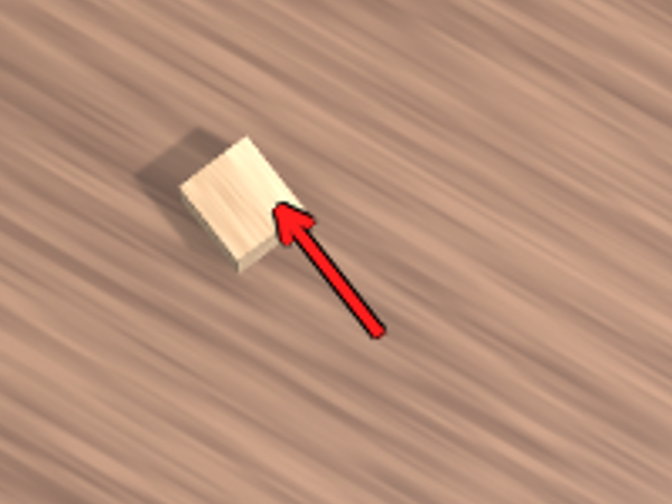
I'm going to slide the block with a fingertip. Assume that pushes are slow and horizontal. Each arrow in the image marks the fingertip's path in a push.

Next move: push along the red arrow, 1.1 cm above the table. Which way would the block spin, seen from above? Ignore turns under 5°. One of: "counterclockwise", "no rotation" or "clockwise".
counterclockwise
